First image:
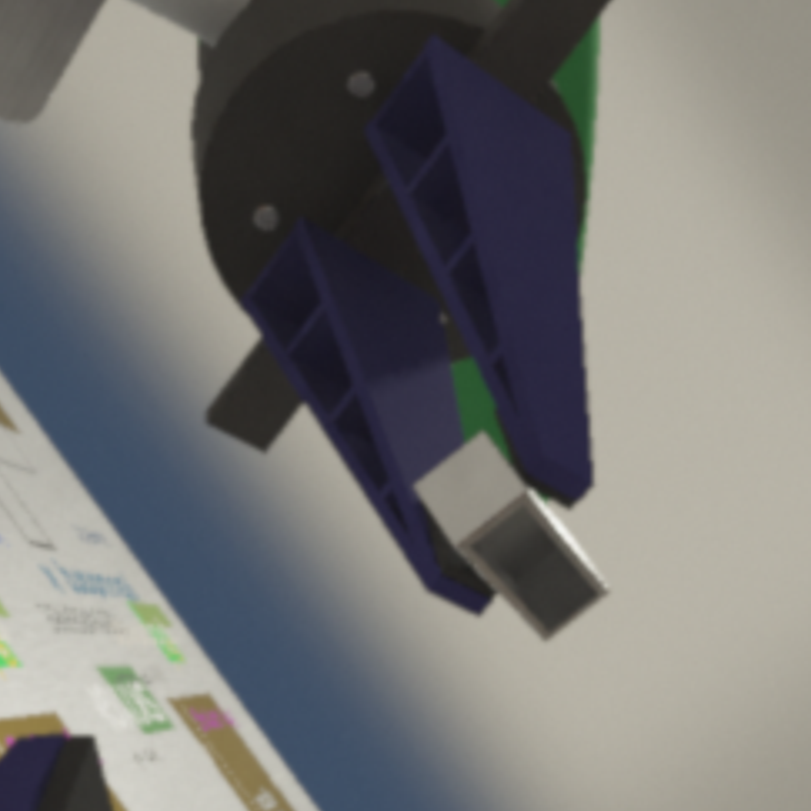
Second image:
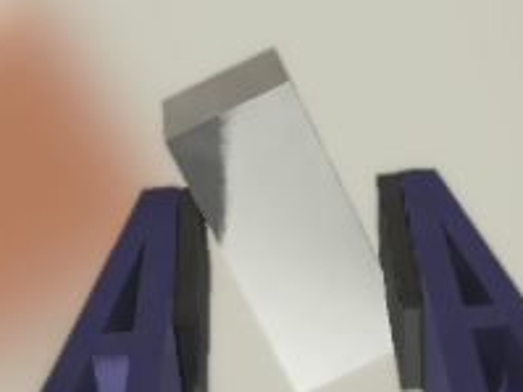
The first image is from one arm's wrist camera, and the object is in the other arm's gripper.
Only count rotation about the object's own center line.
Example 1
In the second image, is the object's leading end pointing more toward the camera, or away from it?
Away

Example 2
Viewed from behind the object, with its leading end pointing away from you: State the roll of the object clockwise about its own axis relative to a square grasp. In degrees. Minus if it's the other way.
-21
